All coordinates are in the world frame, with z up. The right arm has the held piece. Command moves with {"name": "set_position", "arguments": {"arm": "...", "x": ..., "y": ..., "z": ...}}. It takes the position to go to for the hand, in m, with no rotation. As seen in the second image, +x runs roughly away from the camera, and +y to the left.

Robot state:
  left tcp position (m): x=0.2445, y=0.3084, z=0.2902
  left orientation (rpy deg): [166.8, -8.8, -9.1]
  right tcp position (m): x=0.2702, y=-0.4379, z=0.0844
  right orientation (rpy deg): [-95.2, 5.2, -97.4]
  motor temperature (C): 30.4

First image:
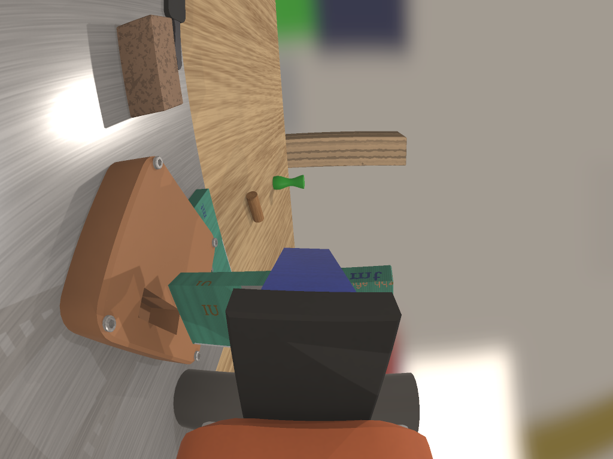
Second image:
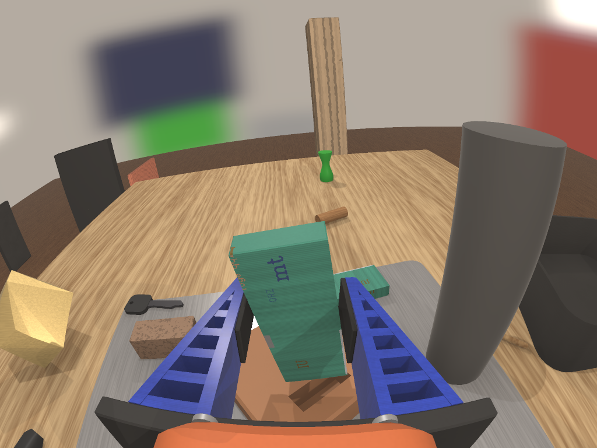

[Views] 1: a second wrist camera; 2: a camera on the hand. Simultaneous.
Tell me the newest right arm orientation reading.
[-95.2, 5.2, -97.4]
